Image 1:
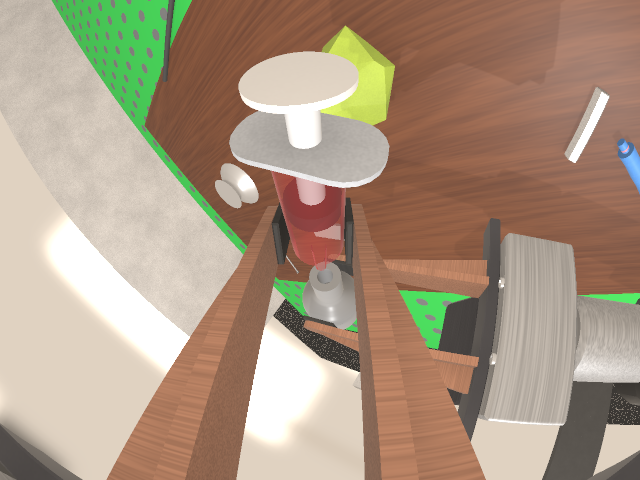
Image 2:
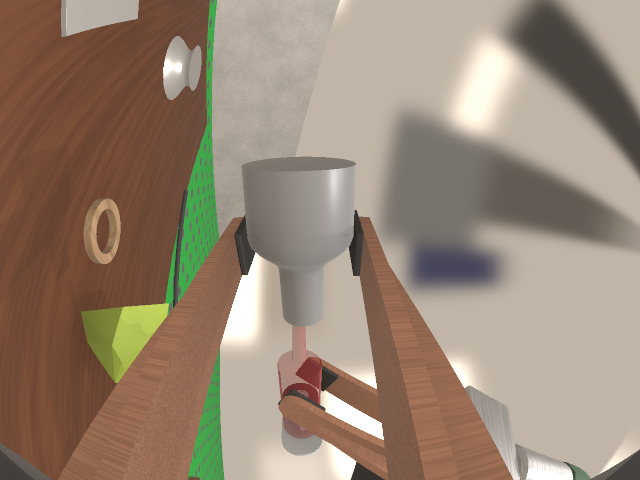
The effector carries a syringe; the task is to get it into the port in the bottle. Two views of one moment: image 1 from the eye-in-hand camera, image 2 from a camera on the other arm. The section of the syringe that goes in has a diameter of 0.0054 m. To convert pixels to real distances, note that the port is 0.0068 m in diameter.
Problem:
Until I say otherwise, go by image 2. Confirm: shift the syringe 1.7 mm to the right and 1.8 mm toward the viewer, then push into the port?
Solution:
Not yet. Tilt the syringe's rear end 4° away from the viewer, pivoting on its tip. Then make that move, and push it straight in.
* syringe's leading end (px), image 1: (321, 265)
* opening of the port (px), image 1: (325, 276)
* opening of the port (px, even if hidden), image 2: (303, 313)
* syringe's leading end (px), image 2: (298, 323)
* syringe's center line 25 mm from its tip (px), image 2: (299, 372)
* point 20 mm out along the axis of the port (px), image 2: (305, 354)
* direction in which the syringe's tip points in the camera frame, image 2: [0.02, -0.94, -0.33]
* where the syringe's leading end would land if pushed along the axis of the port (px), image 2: (298, 310)
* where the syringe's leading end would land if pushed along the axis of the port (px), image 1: (322, 271)
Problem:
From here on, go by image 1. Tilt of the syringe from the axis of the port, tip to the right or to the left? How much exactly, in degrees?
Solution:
4° left
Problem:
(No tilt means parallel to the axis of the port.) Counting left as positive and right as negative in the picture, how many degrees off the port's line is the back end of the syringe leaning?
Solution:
-4°
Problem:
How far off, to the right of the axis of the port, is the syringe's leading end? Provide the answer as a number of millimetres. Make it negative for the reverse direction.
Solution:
-0.4
